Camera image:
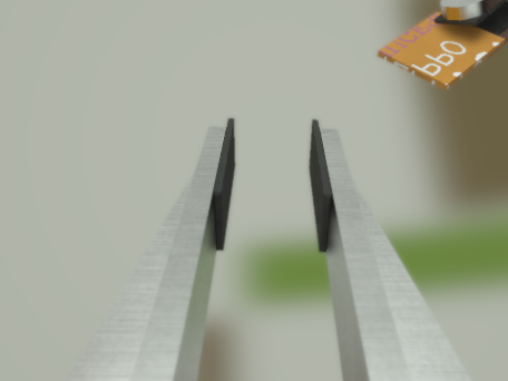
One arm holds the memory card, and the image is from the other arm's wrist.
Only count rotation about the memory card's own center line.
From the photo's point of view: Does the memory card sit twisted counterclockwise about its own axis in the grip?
No

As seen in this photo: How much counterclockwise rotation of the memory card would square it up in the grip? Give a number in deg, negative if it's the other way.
21

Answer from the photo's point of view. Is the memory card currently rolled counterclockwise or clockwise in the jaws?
Clockwise
